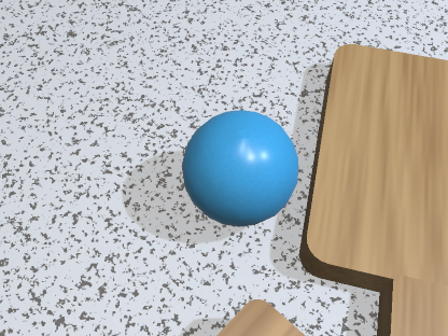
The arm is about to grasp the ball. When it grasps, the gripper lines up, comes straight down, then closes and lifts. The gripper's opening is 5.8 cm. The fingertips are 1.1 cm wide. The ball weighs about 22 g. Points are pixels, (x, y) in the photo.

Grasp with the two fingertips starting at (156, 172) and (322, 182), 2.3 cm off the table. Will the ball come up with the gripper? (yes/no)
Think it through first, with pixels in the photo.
Way in: clear.
The fingers overlap it by 1.8 cm from their tips.
Width at the pads: 4.0 cm
Once gripped, the pads press on it about 10° from head-on.
Weight: about 22 g
Center of mass: (239, 168), 0.5 cm horizontally from the middle of where it's gripped
The pads can hold that.
Answer: yes
